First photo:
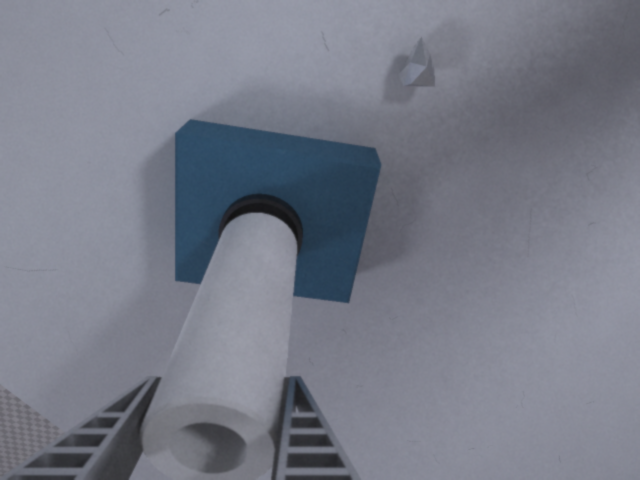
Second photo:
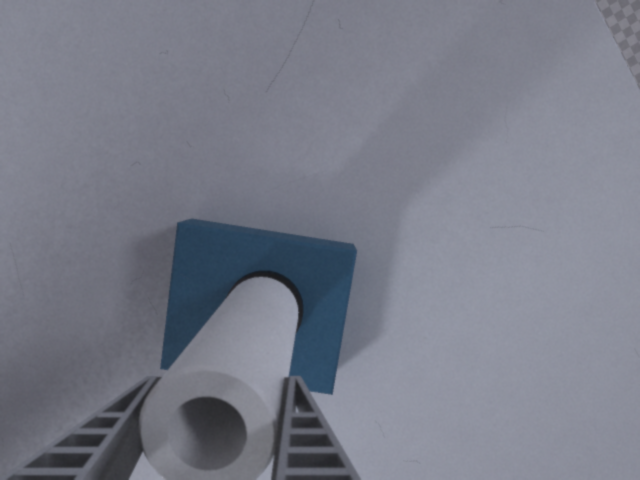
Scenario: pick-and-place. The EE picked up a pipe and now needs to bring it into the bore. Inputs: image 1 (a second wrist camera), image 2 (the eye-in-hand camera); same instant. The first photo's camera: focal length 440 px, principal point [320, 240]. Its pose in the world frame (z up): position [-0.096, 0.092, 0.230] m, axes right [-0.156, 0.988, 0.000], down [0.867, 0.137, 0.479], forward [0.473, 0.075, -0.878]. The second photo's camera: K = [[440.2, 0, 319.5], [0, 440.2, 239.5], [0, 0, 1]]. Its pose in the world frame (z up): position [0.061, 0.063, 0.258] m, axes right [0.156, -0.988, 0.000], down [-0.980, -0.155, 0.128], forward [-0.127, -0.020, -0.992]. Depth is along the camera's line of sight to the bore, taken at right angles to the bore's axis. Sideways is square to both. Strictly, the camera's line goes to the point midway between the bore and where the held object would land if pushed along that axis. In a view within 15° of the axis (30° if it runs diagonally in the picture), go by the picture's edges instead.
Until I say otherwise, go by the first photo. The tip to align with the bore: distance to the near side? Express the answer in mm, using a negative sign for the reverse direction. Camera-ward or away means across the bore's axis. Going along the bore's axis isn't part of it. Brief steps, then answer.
The first photo: tip at [258, 247], bore at [260, 237]
The second photo: tip at [261, 312], bore at [263, 311]
Let g be the gap along the axis, d the offset away from the first photo's camera, and s the offset to the right in the first photo
s ≈ 0.3 mm
In the first photo it looks 4.4 mm out along the axis: 0.49 g + 0.87 d = 4.4
In the second photo it looks 0.8 mm out along the axis: 0.31 g - 0.94 d + 0.13 s = 0.8
Solving: g = 6.6 mm, d = 1.4 mm
So: 1.4

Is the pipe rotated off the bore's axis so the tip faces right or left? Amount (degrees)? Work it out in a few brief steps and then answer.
Tip at [258, 247]
50 mm back along its center line: [240, 322]
If it were straight, that would be at [240, 322]
The difference has a component of 0.0 px right
At about 3.07 px/mm, that's 0.0 / 3.07 = 0.0 mm
Its rear end leans asin(0.0 / 50) = 0° that way
So: 0°

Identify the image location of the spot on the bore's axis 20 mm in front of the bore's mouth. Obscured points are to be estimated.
[254, 261]

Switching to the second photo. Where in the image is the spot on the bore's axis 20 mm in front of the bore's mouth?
[257, 325]

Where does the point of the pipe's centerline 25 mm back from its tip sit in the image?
[253, 331]

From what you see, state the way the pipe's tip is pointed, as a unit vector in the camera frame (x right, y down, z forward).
[0.00, -0.13, 0.99]

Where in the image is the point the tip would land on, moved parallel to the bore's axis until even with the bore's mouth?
[263, 308]

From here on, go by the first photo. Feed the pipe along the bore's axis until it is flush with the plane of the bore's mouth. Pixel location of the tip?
[260, 240]
